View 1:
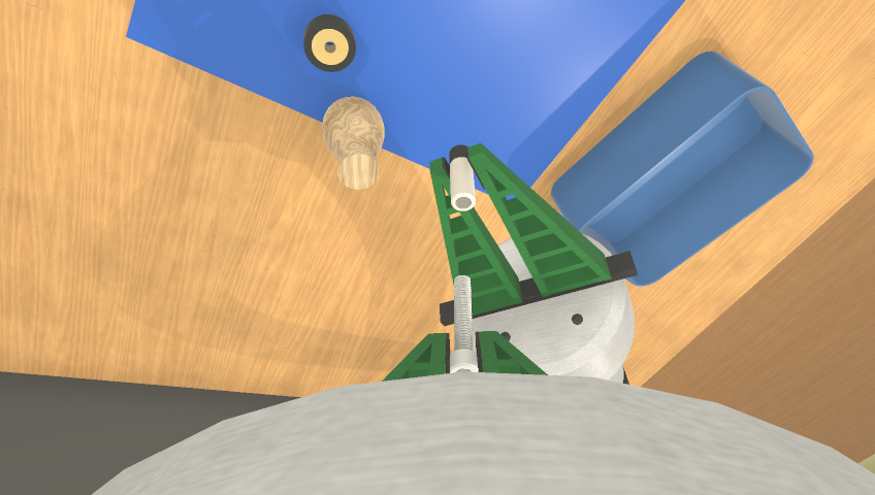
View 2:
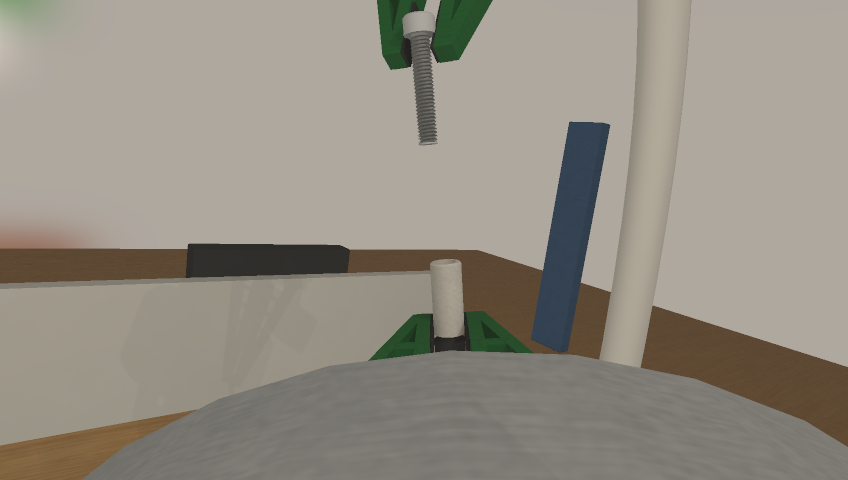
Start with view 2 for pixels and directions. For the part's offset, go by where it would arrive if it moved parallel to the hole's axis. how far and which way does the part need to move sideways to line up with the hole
2.6 mm right

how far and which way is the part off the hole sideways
2.6 mm left

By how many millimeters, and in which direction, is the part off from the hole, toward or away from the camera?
2.2 mm toward the camera

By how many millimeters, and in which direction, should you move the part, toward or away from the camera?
2.2 mm away from the camera

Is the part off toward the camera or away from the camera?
toward the camera
